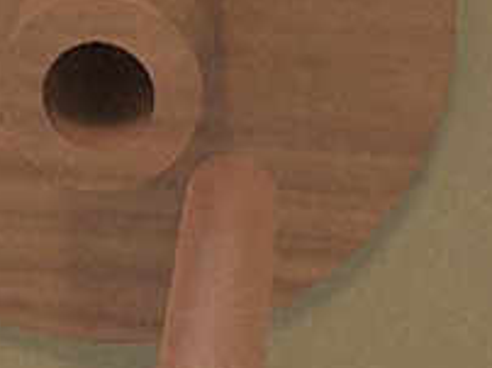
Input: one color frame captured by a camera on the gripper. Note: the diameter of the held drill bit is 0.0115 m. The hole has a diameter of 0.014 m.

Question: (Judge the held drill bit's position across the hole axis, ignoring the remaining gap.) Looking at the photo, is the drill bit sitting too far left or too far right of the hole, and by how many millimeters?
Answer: Too far right, 18.6 mm
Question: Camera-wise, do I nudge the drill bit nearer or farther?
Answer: nearer
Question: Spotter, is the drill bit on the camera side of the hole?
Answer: No
